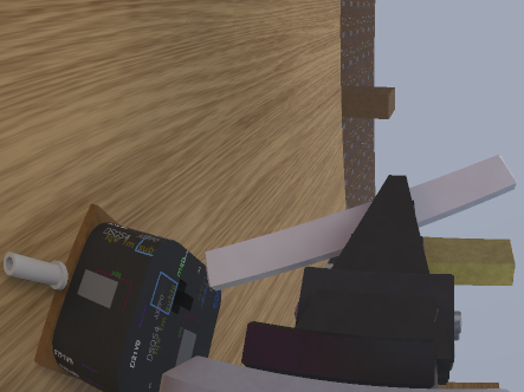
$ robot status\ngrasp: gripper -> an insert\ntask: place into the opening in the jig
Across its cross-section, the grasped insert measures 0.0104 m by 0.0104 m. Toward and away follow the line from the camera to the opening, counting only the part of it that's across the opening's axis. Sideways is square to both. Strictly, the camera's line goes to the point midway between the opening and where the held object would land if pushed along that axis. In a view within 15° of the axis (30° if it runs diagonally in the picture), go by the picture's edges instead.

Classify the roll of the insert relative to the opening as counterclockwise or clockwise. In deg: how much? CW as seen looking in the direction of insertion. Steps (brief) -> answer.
Across its tip, its midline runs from x=211, y=261 to x=216, y=291
Matched to the opening, that would run from x=211, y=261 to x=216, y=291
So it's rolled about 0°
Answer: 0°
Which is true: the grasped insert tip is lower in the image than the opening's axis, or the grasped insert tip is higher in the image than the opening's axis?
Higher
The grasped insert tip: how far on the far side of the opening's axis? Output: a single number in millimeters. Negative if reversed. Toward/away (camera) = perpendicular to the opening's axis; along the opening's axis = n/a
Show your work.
Tip at x=213, y=276, opening at x=184, y=299
Gap along the axis ≈ 24.8 mm
Pushed straight in, it lands at x=145, y=257
Its miss has a component of 45.8 px closer to the camera
Scale that way ≈ 1.79 px/mm
Offset = 45.8 / 1.79 = 25.6 mm
Answer: -25.6
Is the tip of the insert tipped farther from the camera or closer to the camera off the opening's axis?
Closer
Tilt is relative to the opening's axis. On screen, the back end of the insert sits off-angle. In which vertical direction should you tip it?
Down
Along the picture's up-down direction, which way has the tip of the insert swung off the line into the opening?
Downward
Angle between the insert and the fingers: 114°
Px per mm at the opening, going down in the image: 2.8
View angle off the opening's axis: 57°
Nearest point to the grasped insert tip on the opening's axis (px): x=247, y=316
